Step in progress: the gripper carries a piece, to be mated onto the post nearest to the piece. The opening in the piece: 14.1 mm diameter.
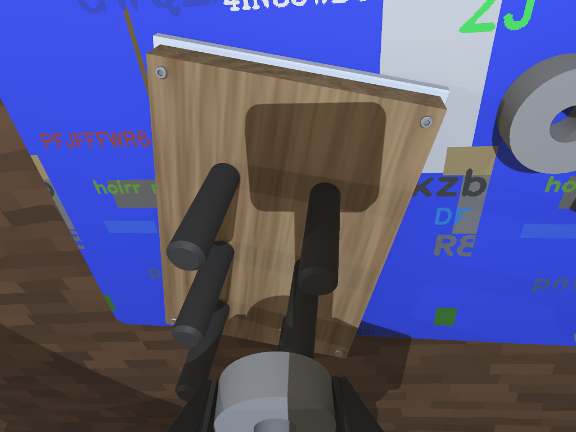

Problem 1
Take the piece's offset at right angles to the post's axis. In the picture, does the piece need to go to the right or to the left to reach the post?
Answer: It needs to go to the right.
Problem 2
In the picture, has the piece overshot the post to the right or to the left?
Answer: It has overshot to the left.
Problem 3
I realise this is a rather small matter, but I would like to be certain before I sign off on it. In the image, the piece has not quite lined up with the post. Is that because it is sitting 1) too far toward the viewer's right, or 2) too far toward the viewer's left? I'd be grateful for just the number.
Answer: 2
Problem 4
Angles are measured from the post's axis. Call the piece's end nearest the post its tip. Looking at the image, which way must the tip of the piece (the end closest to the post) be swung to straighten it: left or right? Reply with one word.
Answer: right
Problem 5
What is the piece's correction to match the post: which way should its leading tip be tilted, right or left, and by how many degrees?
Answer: Right, 8 degrees
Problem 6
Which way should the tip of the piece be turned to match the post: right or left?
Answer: Right
